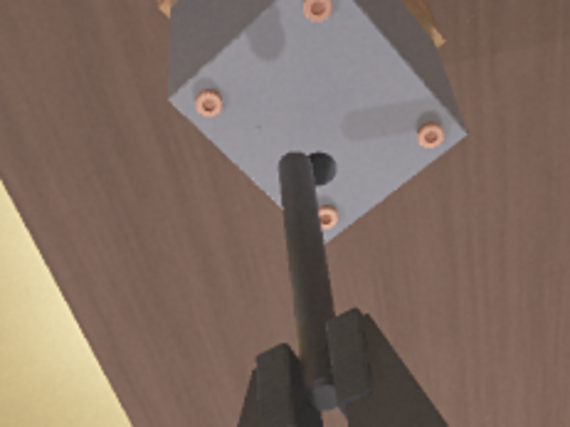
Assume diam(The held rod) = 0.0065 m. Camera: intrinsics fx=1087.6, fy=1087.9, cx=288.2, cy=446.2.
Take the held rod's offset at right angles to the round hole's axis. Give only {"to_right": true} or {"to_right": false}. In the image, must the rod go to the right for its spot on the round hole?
{"to_right": true}
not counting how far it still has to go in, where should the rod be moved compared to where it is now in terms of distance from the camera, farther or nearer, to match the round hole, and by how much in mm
farther, 8 mm
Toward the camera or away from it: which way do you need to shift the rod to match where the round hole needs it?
Away
